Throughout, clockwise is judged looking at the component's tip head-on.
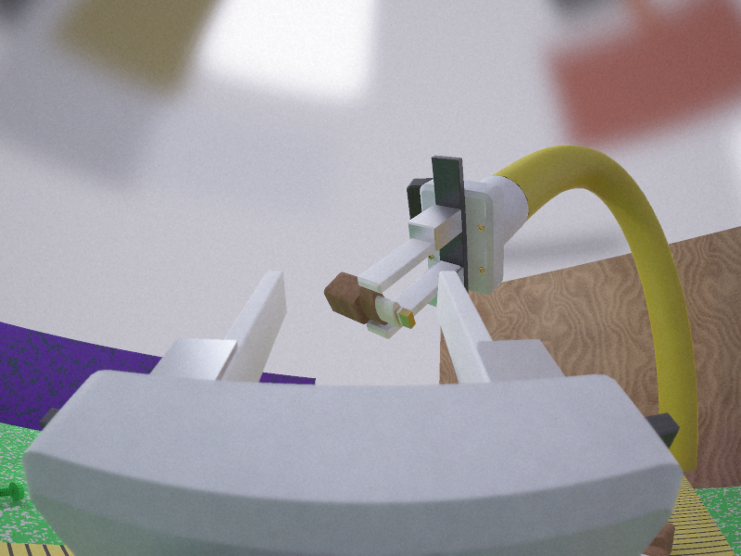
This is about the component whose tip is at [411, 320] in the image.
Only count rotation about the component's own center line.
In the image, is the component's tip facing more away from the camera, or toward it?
Toward
